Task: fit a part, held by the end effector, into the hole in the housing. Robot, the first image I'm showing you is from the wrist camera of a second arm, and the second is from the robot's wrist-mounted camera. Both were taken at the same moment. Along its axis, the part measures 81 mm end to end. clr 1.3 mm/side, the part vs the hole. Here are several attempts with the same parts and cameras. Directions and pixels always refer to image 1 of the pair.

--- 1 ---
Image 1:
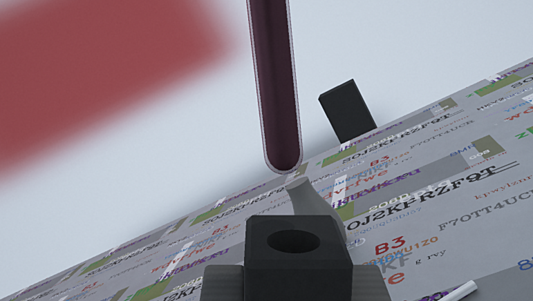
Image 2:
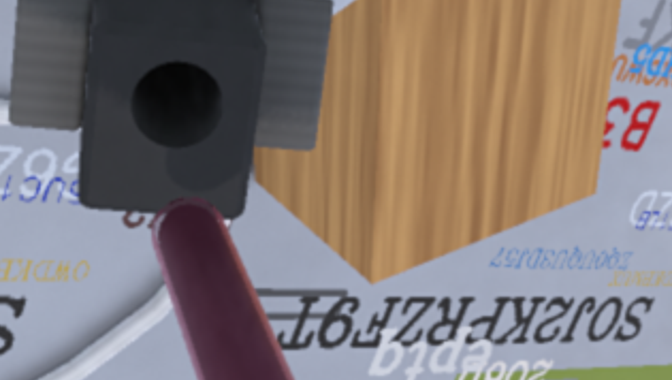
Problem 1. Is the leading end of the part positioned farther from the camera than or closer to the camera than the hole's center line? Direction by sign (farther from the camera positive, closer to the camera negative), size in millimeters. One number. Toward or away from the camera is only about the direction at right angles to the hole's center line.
10

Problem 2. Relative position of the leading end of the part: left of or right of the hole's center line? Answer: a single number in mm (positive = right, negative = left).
-2

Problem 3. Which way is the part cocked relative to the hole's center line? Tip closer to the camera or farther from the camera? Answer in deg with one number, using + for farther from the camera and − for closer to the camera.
2
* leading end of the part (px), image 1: (285,173)
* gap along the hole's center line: 12 mm

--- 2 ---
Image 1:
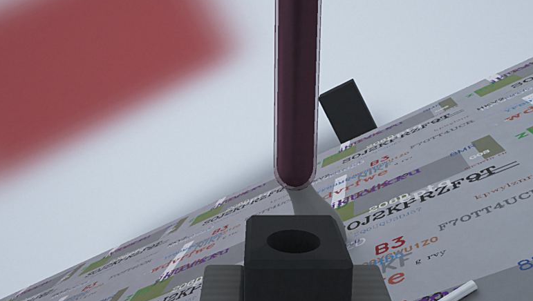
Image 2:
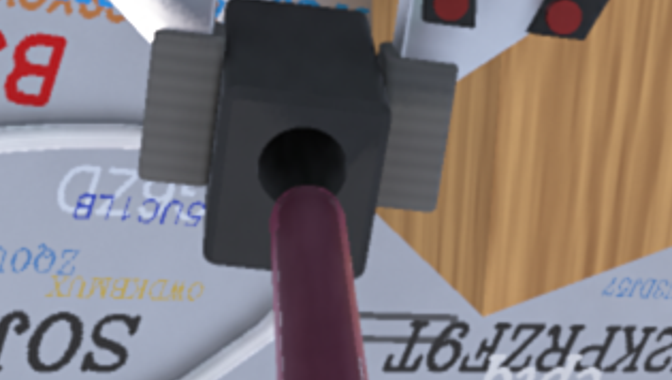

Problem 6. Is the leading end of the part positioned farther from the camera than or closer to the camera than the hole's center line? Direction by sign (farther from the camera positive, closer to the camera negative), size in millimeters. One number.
0

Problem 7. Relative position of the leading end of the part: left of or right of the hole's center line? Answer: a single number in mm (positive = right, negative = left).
0

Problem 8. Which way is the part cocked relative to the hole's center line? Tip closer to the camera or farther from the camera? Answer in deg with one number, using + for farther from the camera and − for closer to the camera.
0
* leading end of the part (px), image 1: (294,189)
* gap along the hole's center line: 12 mm
